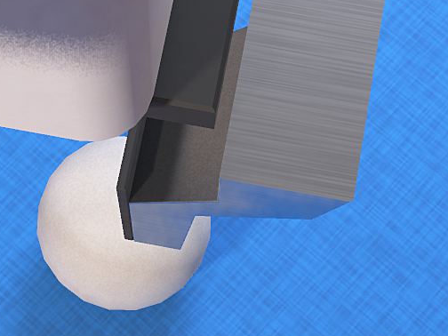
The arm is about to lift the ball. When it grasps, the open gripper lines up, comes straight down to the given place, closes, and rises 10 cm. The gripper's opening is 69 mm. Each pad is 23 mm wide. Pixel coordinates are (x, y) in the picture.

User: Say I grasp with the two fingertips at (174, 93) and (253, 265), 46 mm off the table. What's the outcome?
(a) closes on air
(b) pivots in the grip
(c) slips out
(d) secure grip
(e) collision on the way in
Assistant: c
